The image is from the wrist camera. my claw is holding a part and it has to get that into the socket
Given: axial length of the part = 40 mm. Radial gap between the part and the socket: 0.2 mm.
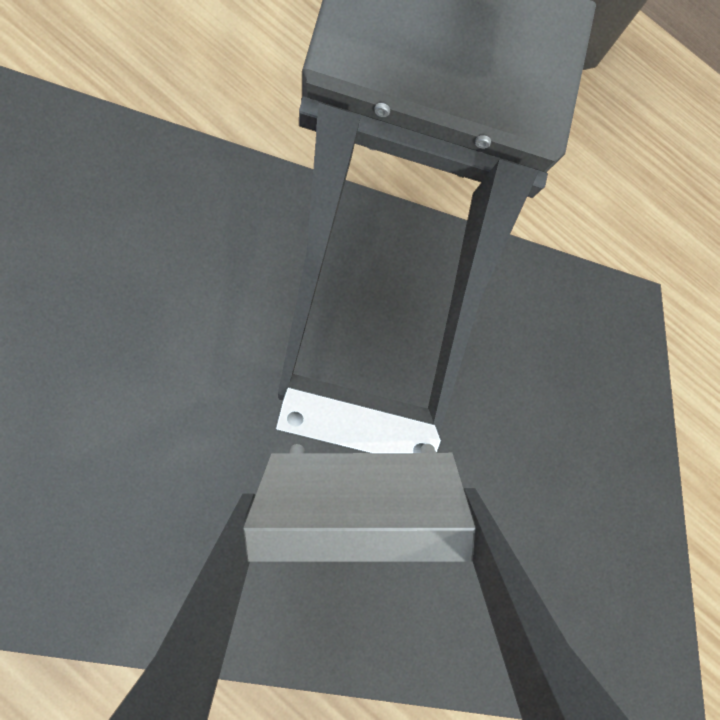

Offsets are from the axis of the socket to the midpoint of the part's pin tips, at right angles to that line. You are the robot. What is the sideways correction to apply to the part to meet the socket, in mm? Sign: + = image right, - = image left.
-0.9 mm

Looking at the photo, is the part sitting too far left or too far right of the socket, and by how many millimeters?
Too far right, 0.9 mm

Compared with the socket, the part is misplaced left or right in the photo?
Right

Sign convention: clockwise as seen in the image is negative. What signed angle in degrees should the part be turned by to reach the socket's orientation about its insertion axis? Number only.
-17

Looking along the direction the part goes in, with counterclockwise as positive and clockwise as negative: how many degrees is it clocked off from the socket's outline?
17°

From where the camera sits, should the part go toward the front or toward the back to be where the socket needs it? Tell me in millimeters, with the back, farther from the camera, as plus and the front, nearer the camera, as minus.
-4.1 mm

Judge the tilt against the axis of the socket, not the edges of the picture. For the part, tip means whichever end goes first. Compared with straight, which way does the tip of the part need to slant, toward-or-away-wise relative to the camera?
Away from the camera

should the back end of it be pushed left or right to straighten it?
right

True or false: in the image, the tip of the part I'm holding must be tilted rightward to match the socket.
False
